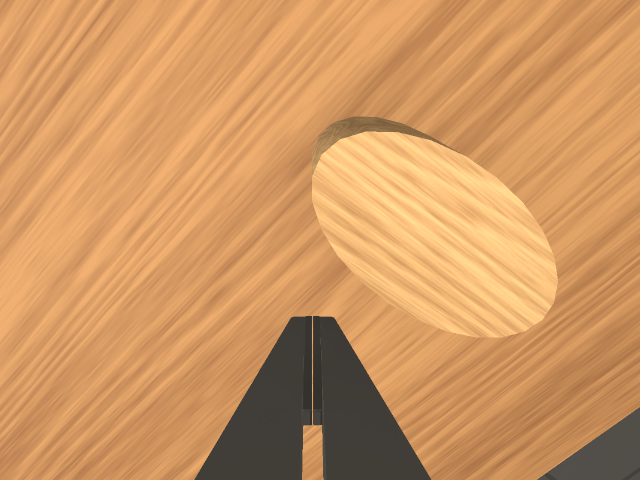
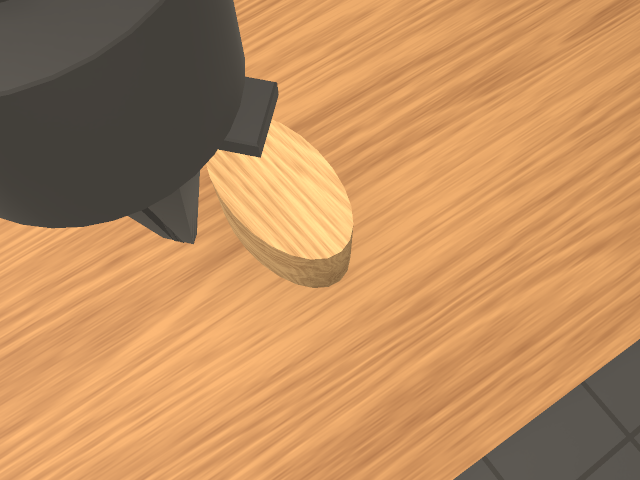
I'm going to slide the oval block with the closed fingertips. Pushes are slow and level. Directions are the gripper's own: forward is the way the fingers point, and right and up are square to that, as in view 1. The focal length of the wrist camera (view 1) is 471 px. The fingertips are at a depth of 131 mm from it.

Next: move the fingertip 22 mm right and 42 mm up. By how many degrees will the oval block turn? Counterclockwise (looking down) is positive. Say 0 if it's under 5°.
-43

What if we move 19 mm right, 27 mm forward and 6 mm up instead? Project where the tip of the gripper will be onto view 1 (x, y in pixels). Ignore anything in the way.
[369, 264]

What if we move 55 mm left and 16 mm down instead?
[122, 371]
